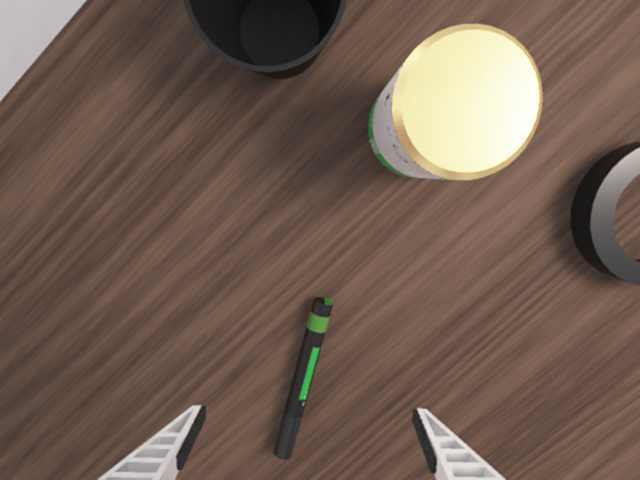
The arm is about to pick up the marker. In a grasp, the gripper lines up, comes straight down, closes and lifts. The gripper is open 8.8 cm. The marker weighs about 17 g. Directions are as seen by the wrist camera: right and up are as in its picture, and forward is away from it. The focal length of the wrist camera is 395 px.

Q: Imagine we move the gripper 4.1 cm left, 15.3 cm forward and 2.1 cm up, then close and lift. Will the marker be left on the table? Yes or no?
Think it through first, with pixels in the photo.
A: Open fingertips: [209, 304] and [317, 306]
Their height above the table: 0.2 cm
Way in: a finger hits the marker at [320, 315].
Answer: Yes

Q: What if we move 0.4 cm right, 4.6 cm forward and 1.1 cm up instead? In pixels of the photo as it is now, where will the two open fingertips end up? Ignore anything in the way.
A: [237, 355] and [399, 357]

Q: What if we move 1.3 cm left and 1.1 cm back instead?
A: [166, 424] and [386, 427]

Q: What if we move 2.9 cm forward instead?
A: [222, 386] and [398, 389]
